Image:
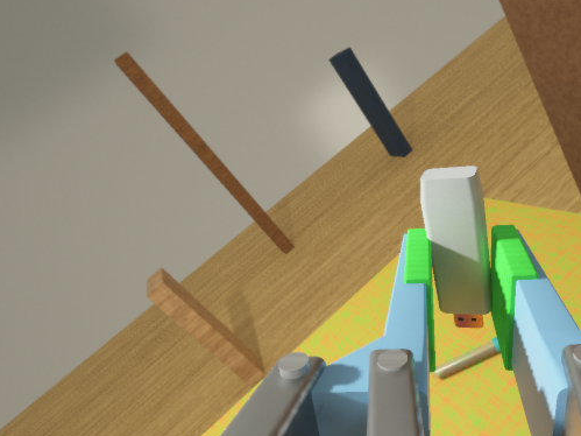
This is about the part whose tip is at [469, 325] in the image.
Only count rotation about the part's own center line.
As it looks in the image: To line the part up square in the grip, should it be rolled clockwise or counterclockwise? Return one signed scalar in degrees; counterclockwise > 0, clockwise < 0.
14.9
